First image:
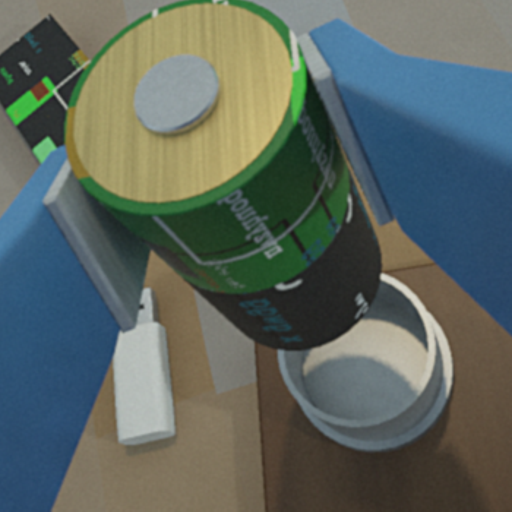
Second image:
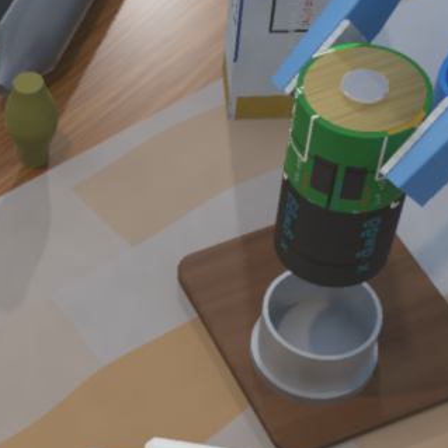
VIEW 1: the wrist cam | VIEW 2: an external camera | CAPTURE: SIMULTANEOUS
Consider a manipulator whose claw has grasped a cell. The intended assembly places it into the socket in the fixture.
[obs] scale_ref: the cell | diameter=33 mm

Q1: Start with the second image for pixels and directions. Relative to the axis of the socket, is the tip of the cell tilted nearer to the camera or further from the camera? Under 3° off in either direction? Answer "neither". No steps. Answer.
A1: neither

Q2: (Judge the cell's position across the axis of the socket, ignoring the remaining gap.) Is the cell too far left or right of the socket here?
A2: left

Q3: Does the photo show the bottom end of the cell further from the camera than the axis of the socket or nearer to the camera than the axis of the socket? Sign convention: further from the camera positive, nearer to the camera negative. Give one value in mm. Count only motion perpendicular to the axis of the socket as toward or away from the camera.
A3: -5.0

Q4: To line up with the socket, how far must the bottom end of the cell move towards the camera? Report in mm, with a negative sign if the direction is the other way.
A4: -5.0

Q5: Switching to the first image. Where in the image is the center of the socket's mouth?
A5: [353, 344]

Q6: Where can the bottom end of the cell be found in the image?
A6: [296, 267]

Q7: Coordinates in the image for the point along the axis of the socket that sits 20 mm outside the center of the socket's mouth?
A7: [335, 319]

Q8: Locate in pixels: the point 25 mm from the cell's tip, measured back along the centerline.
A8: [259, 213]

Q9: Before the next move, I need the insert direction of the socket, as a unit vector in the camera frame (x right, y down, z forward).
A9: [0.34, 0.47, 0.81]

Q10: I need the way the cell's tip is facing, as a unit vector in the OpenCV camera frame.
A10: [0.33, 0.47, 0.82]

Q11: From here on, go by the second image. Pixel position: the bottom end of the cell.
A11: [331, 242]

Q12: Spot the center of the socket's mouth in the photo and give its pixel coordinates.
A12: [322, 310]

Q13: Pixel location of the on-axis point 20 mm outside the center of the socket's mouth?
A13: [331, 273]

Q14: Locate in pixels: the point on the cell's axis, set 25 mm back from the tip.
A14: [343, 185]

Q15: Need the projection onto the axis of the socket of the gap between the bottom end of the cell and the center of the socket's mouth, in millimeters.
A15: 40.4 mm

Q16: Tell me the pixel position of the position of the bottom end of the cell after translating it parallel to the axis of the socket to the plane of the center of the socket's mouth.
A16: [313, 321]

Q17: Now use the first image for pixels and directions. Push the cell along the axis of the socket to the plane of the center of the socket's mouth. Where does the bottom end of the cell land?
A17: [340, 326]

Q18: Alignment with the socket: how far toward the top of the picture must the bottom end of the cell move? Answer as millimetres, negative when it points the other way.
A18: -4.6

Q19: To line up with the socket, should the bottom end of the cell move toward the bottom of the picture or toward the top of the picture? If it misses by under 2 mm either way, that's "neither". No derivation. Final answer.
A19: down
